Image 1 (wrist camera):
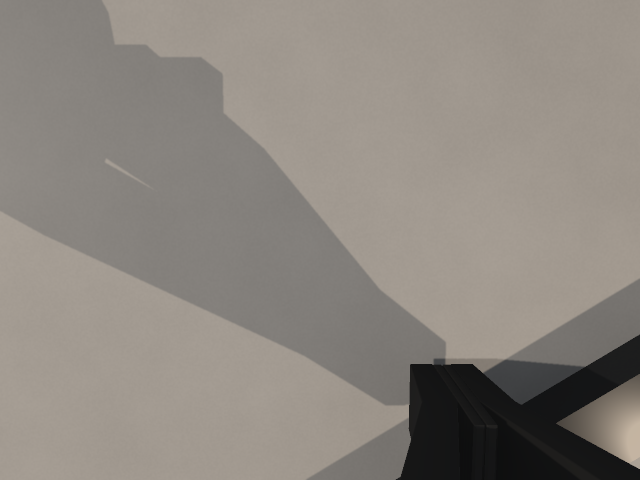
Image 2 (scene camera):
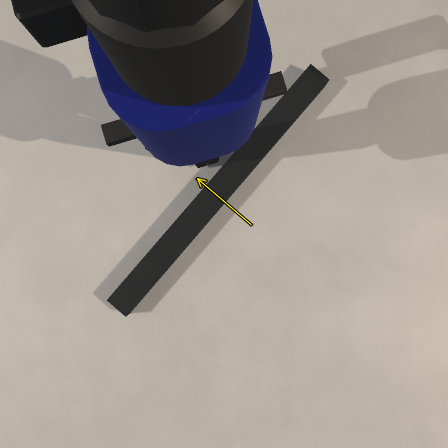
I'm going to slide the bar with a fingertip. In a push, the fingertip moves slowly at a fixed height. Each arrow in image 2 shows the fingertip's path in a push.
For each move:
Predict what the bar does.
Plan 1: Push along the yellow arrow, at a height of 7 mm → It slides, and turns clockwise by about 20° (seen from above).
